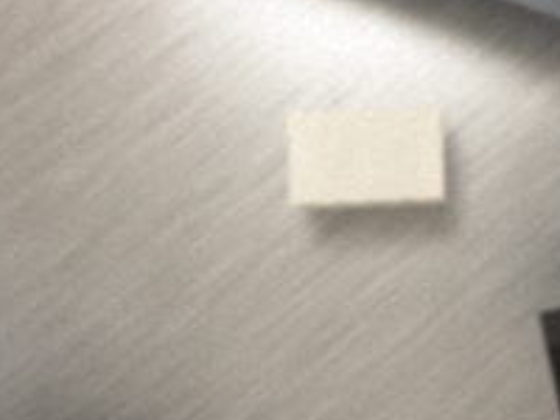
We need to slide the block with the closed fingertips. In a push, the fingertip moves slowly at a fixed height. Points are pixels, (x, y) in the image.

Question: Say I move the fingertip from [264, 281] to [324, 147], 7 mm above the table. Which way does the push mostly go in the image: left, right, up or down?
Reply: up

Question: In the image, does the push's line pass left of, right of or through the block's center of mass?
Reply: Left of it

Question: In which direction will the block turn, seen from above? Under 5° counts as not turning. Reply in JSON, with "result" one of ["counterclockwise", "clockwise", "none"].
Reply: {"result": "clockwise"}
